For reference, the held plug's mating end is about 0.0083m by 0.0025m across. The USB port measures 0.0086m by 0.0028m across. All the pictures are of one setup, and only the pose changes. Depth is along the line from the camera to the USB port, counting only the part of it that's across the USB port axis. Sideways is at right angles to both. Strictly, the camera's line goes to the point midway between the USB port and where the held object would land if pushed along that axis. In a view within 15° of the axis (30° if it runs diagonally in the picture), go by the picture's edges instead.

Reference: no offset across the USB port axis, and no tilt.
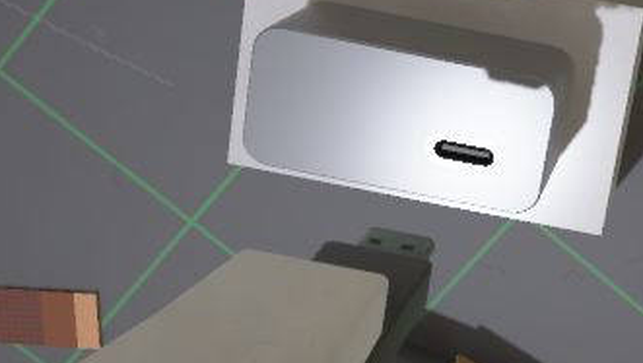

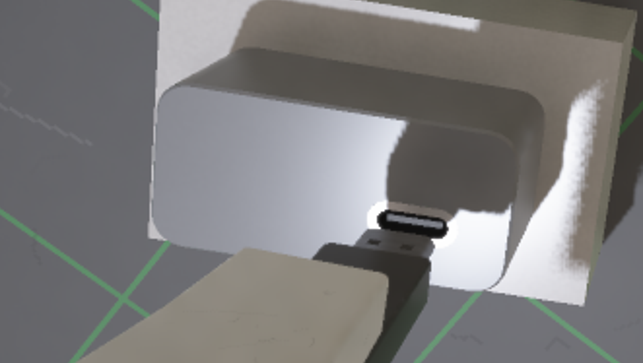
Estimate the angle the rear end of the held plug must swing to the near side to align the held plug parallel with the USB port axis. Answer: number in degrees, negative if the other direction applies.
0
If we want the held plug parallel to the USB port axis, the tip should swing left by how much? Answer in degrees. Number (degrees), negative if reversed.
0
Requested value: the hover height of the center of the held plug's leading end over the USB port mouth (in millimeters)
4.2 mm

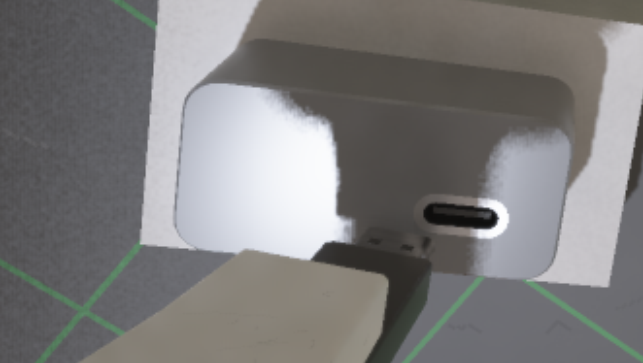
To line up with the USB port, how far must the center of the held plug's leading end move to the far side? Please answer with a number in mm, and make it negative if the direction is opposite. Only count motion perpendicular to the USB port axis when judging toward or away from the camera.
-3.9
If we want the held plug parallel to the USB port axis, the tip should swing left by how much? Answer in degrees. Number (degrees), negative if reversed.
9
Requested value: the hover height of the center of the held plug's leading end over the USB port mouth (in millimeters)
1.6 mm

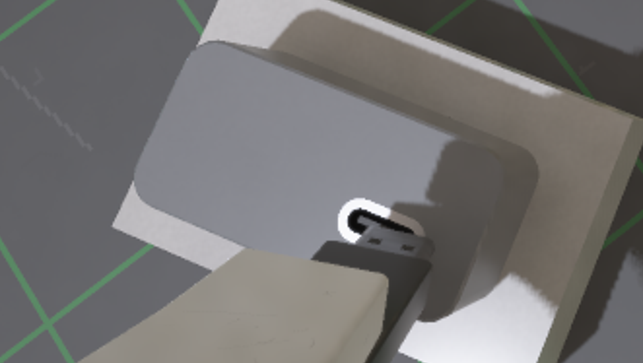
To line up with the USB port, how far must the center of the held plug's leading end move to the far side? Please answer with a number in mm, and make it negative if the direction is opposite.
2.3
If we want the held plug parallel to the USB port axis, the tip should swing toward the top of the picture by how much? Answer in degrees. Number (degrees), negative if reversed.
-22
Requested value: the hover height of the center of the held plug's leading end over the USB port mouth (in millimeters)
0.9 mm

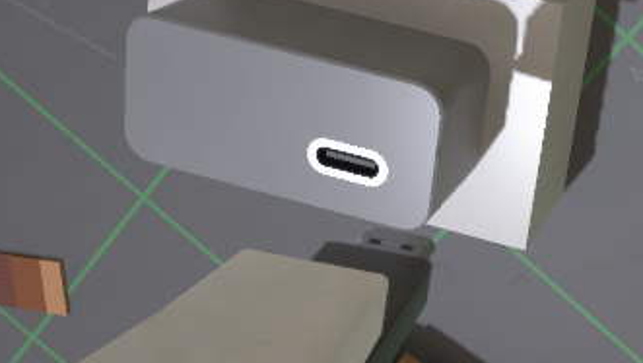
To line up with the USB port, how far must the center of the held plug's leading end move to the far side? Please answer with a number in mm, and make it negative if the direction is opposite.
6.4
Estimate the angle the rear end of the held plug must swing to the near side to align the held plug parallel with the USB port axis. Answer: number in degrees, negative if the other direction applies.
-8
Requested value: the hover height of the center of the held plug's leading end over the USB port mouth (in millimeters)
11.0 mm

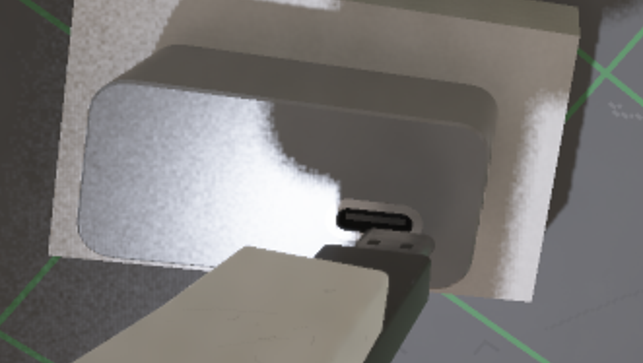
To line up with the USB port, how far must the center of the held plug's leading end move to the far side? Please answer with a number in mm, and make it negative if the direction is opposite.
-0.3
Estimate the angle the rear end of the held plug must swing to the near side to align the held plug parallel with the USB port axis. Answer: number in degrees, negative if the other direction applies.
5
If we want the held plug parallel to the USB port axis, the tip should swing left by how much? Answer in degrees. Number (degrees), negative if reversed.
9
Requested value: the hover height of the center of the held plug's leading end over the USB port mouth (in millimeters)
1.9 mm

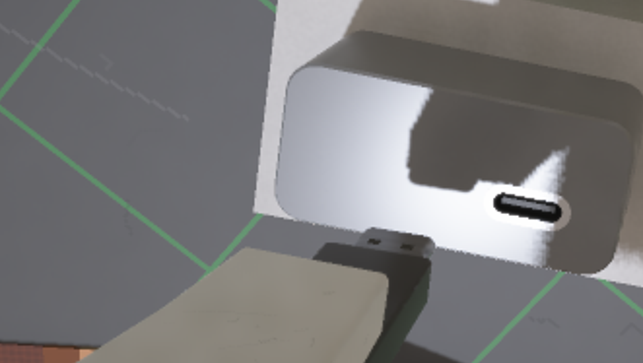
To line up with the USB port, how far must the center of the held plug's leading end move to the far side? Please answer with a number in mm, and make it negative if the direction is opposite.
-6.8
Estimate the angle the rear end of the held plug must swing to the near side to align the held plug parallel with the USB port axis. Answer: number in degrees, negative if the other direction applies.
0
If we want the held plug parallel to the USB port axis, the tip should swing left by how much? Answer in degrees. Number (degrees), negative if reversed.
0
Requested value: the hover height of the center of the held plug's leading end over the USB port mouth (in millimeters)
8.5 mm

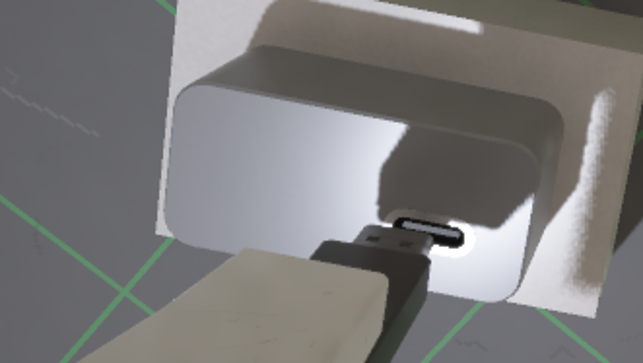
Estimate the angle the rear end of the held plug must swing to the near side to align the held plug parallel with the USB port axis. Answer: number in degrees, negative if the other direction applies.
0
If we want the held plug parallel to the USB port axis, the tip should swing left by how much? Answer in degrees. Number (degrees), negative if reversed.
-1
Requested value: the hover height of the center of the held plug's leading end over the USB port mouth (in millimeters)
2.5 mm
